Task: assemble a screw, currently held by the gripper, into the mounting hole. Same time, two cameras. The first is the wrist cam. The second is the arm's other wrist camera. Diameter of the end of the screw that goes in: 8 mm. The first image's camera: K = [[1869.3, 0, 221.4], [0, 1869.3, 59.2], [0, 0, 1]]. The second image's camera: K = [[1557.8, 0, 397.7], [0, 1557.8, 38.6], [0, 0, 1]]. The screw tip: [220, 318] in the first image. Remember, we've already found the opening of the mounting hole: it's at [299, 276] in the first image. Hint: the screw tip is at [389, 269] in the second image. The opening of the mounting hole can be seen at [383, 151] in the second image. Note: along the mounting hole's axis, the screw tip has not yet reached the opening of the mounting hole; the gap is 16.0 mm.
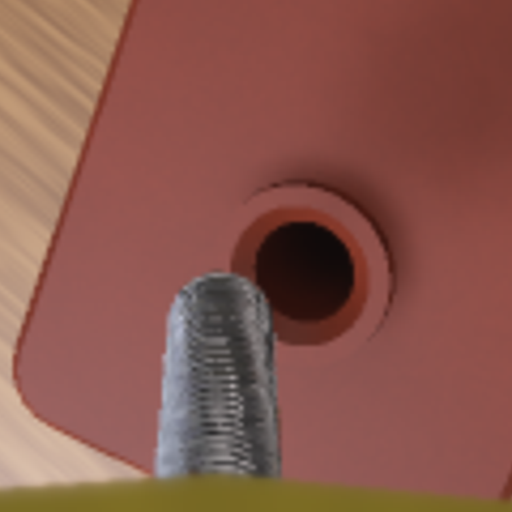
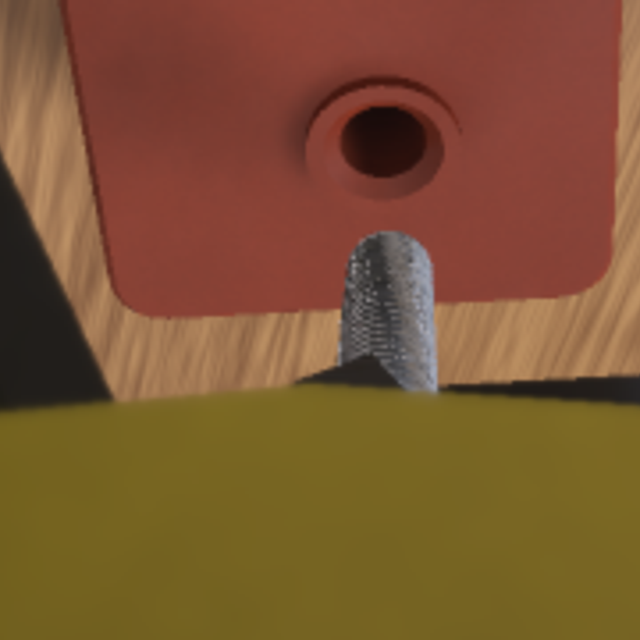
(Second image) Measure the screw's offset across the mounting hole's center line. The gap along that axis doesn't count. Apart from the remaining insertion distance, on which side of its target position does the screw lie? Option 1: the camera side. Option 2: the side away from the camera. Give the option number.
2
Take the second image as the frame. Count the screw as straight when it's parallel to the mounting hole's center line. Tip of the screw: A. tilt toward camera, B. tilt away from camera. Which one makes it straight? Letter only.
A
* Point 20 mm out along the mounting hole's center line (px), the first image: [226, 343]
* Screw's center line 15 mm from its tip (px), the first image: [219, 398]
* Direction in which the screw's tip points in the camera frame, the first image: [0.01, -0.23, 0.97]
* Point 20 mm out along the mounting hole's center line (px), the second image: [389, 282]
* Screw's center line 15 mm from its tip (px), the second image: [387, 336]
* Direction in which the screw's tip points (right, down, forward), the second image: [0.01, -0.23, 0.97]
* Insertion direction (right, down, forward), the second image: [-0.03, -0.52, 0.86]
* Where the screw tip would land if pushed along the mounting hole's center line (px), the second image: [384, 166]
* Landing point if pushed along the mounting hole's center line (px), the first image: [279, 267]
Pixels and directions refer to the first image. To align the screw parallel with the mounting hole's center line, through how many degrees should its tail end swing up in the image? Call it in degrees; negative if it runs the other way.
5
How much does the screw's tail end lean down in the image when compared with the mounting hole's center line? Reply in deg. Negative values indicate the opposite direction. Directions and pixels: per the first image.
5
